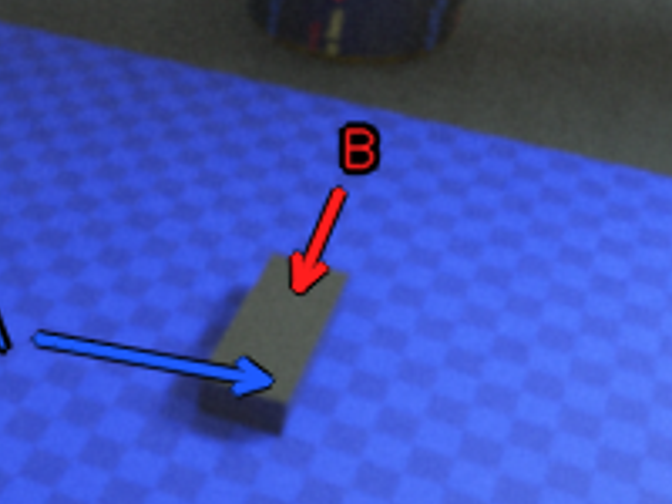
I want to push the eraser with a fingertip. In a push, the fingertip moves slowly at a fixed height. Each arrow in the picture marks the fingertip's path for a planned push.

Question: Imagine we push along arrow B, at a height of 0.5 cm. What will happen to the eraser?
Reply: It slides along with almost no turn.
